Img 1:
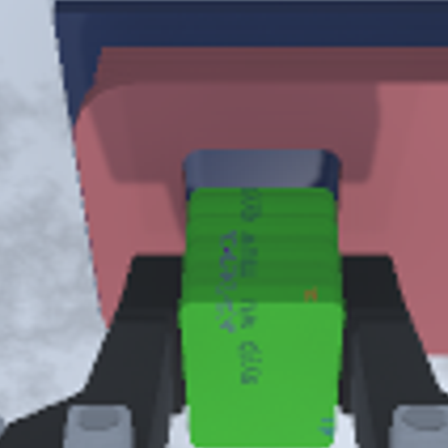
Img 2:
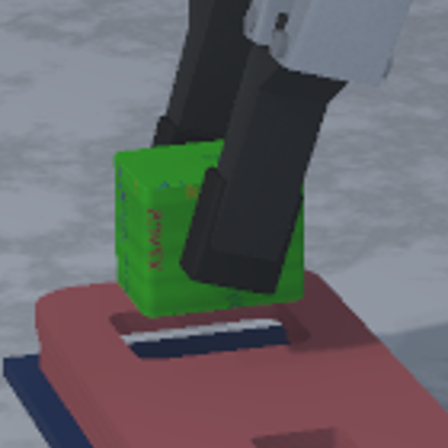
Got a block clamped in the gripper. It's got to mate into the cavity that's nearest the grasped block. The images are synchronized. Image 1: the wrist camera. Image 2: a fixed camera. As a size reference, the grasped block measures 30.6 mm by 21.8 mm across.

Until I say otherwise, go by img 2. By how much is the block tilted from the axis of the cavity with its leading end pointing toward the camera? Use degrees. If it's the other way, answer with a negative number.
0.0
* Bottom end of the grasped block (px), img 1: [262, 266]
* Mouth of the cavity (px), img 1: [262, 235]
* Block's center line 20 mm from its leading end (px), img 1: [262, 358]
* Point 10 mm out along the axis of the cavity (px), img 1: [262, 276]
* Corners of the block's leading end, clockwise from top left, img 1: [188, 187], [335, 187], [326, 334], [198, 334]
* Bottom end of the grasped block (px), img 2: [209, 288]
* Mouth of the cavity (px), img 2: [209, 327]
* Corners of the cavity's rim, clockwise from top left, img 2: [104, 314], [275, 294], [316, 340], [140, 362]
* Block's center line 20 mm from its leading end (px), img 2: [208, 185]
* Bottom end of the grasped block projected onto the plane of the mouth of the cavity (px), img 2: [209, 327]
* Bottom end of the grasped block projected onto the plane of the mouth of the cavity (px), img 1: [262, 235]
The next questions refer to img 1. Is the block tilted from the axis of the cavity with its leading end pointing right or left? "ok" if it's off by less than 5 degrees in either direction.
ok
